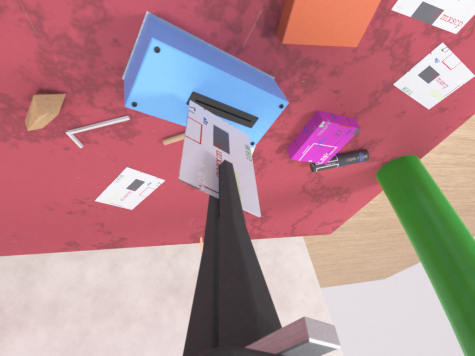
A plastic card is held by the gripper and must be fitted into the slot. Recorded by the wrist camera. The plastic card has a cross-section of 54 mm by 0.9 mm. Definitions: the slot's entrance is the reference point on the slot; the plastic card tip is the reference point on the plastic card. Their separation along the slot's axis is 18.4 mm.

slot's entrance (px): x=224, y=112
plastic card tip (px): x=220, y=119
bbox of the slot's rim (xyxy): [196, 100, 250, 122]
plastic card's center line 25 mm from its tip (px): x=221, y=137
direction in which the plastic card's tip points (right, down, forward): [-0.05, -0.67, 0.74]
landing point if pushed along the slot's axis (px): x=215, y=105

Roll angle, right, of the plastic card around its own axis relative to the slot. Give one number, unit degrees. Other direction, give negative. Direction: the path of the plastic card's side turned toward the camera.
+4

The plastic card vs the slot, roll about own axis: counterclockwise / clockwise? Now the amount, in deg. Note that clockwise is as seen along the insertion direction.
4 deg clockwise

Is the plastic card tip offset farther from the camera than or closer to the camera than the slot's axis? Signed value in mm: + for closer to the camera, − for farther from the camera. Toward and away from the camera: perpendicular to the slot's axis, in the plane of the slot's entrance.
+9.7

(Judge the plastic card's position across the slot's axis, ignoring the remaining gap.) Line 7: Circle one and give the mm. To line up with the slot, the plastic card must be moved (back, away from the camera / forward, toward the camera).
Back, away from the camera, 9.7 mm

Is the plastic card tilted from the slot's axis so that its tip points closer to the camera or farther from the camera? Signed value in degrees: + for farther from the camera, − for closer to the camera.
+10

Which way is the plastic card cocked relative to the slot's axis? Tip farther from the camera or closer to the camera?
farther

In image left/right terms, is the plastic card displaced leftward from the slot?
Yes

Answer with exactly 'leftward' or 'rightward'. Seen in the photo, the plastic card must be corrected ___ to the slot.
rightward
